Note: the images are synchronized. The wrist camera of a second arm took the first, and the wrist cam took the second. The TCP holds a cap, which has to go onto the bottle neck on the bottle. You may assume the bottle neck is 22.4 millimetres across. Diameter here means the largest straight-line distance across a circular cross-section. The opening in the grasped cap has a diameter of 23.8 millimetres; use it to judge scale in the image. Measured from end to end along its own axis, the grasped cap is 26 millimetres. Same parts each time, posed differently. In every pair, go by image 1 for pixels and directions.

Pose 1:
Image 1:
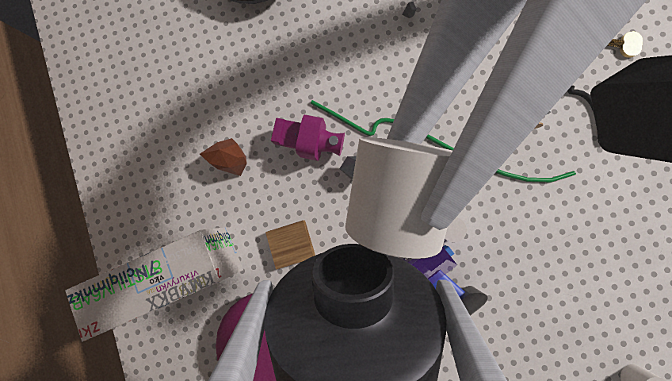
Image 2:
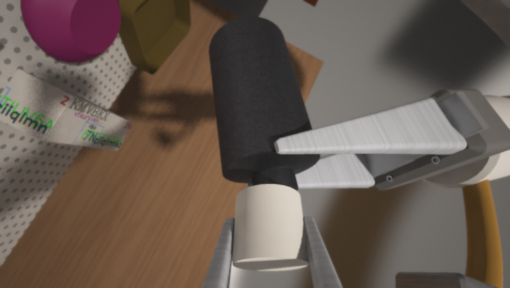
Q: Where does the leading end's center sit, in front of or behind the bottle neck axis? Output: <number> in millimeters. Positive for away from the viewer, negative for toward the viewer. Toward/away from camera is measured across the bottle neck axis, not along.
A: 10.2
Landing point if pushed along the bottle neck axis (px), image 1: (391, 246)
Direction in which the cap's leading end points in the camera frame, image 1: [-0.14, 0.95, 0.26]

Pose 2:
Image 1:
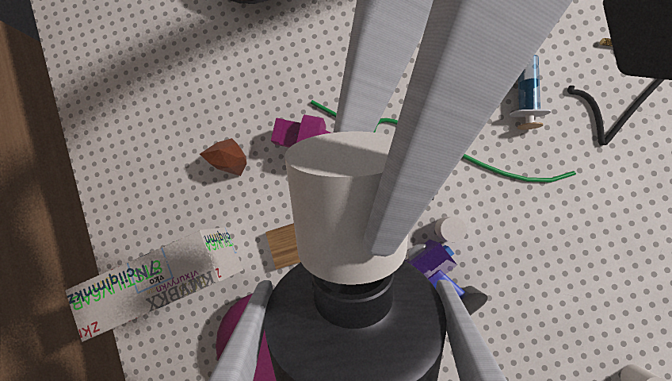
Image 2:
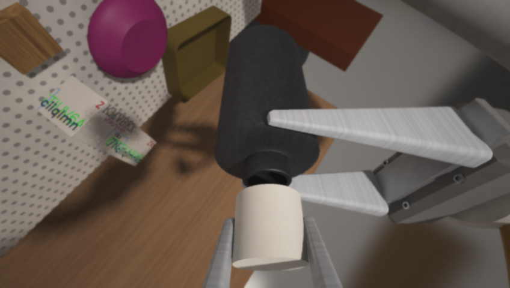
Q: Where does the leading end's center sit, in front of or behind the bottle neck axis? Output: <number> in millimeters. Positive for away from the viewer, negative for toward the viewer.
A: 0.0
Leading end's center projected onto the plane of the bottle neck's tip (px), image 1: (352, 268)
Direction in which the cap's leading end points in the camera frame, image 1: [0.05, 0.88, 0.46]

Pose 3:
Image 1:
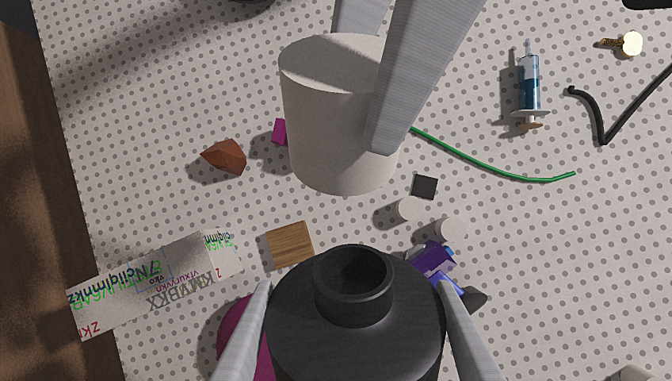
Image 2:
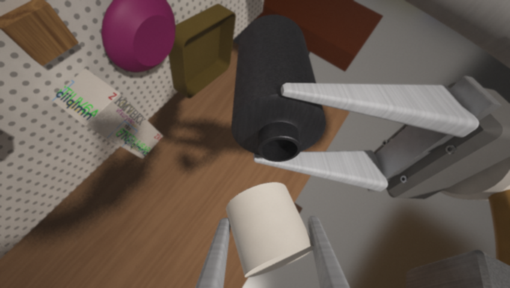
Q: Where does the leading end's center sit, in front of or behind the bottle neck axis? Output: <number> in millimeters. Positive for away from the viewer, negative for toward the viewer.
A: 11.7
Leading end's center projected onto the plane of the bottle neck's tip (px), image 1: (346, 241)
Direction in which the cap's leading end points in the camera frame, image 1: [-0.02, 0.68, 0.73]
